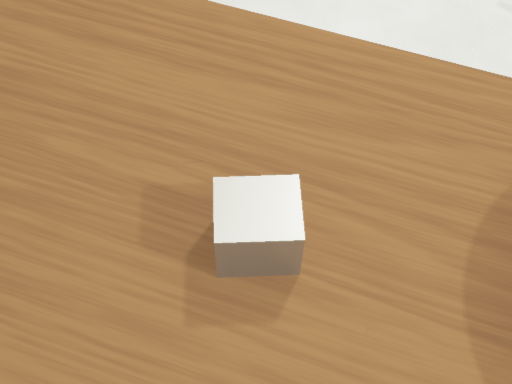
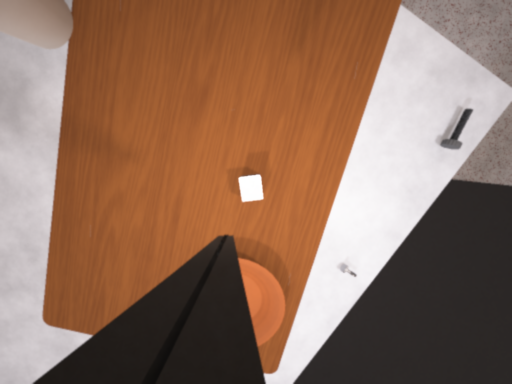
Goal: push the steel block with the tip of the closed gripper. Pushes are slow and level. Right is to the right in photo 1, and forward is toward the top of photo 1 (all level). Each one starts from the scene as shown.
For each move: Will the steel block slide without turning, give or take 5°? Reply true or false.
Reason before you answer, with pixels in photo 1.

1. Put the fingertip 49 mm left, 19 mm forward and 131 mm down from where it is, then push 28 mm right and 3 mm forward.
Center of mass: (257, 227)
Path: (163, 223) to (243, 215)
Looking along the push, its line passes 8 mm left of the center of mass.
Pushing on the left turns it clockwise.
Answer: false

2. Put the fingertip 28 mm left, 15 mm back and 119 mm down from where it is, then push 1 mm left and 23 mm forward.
Center of mass: (257, 227)
Path: (218, 299) to (217, 234)
Looking along the push, its line passes 14 mm left of the center of mass.
Pushing on the left turns it clockwise.
Answer: false
